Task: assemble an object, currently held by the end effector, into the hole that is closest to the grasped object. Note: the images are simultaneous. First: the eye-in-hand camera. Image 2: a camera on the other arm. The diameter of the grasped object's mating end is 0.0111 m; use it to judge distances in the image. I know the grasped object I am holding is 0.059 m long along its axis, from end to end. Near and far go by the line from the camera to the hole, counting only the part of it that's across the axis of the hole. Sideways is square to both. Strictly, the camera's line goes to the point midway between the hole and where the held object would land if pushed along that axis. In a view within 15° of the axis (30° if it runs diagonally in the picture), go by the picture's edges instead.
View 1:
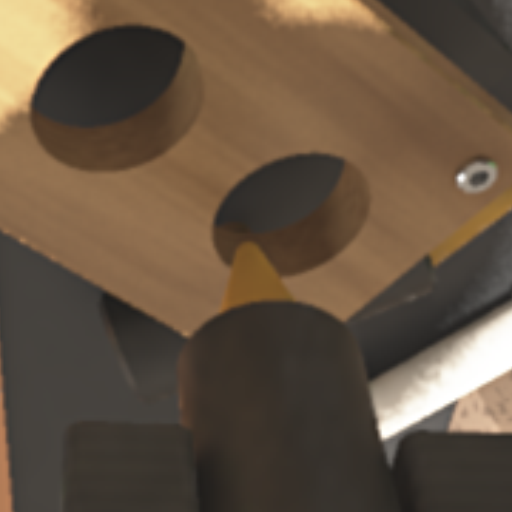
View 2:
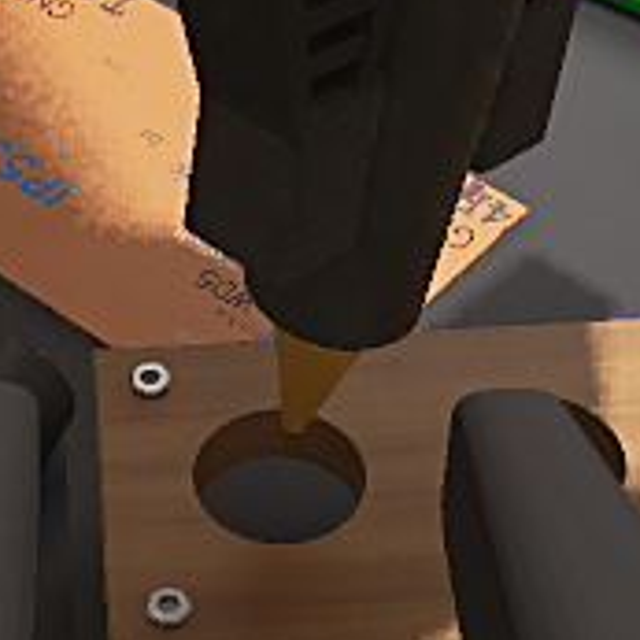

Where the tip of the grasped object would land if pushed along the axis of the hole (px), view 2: x=292, y=433
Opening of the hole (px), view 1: x=291, y=218
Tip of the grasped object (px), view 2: x=293, y=425
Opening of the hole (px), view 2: x=279, y=475
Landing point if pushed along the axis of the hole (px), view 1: x=243, y=242
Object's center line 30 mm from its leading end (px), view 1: x=286, y=471
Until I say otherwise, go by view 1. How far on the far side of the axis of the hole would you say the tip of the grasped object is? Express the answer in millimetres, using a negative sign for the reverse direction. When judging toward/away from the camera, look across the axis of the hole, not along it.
0
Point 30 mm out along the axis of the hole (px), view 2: x=288, y=250
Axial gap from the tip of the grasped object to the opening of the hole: 1 mm
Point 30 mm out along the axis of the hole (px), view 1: x=405, y=444
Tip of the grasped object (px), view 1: x=247, y=250
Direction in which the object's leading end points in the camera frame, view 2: [-0.20, 0.73, 0.65]
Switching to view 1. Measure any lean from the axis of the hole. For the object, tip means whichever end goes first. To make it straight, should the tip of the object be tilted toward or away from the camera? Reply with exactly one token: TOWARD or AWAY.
TOWARD
